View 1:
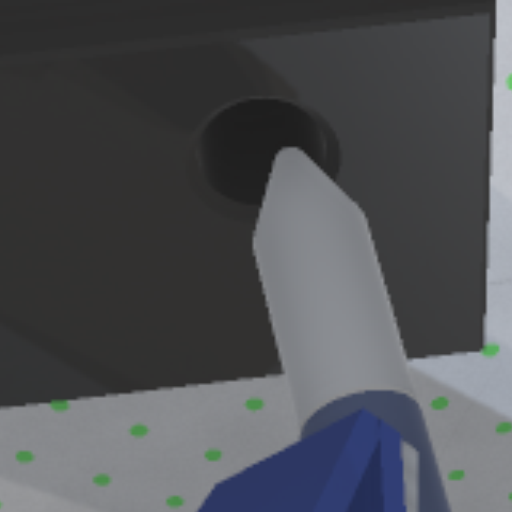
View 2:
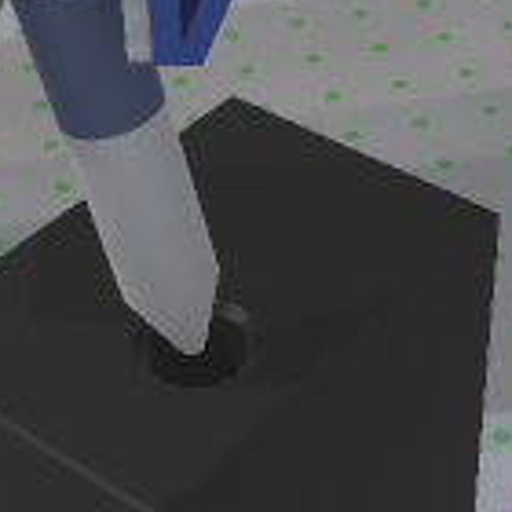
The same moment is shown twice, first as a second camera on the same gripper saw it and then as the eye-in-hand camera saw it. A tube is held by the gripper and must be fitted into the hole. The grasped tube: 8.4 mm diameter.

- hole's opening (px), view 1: [263, 162]
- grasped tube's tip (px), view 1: [289, 157]
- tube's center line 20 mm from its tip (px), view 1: [347, 374]
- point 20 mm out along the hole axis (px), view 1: [288, 353]
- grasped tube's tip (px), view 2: [193, 346]
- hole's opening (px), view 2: [196, 342]
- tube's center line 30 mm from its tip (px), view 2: [88, 41]
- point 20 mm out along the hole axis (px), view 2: [174, 153]
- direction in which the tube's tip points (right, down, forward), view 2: [0.19, 0.66, 0.73]
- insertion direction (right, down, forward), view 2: [0.02, 0.66, 0.75]
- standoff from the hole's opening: 2 mm
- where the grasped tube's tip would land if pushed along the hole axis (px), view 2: [194, 360]
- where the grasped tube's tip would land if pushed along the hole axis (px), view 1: [287, 143]

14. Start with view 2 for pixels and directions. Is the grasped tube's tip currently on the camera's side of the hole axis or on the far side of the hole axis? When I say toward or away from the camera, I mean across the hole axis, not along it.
camera's side

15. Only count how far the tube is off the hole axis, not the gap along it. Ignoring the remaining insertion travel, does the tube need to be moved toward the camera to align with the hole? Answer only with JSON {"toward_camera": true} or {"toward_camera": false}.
{"toward_camera": false}

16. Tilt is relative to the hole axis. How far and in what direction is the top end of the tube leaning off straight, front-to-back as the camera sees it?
2° away from the camera

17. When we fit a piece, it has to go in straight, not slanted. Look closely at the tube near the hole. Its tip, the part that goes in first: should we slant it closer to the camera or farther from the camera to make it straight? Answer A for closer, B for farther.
B

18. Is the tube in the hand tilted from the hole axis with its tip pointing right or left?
right

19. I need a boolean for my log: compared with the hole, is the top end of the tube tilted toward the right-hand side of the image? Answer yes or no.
no
